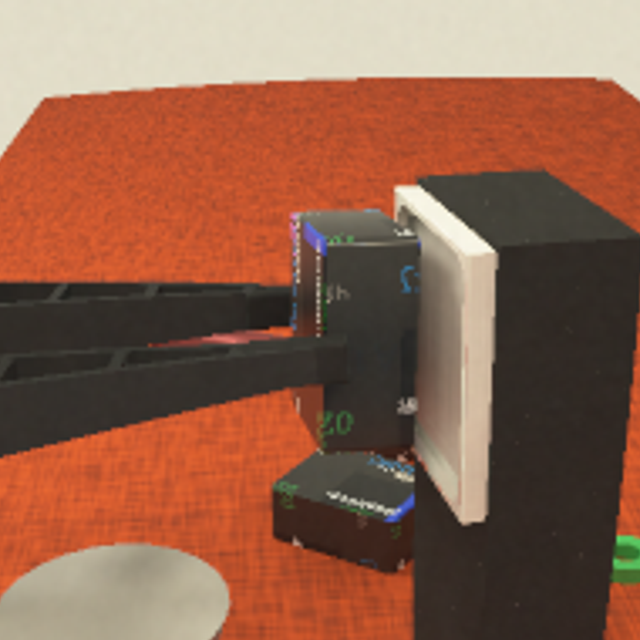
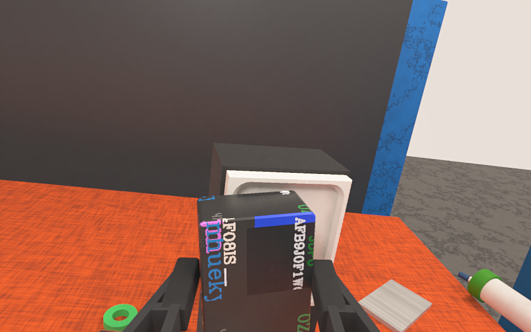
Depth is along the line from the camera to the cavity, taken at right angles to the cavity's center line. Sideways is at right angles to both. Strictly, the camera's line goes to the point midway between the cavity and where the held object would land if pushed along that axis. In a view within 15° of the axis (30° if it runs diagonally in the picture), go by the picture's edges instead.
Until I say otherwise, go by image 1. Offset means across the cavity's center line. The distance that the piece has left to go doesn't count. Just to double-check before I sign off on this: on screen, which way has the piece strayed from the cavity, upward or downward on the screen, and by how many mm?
Upward, 7.4 mm
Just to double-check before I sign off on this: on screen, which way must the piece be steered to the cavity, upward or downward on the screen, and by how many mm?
Downward, 7.4 mm
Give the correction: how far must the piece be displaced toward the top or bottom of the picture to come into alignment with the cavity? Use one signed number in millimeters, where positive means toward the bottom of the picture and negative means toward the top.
+7.4 mm
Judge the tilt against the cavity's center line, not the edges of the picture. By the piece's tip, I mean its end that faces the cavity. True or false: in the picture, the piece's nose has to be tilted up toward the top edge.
True
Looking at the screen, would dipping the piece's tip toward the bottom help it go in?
No
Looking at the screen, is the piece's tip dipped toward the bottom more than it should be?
Yes
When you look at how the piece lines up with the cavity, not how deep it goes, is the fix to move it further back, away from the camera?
No
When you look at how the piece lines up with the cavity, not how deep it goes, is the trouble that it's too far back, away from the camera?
Yes
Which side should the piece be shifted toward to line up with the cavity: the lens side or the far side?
the lens side
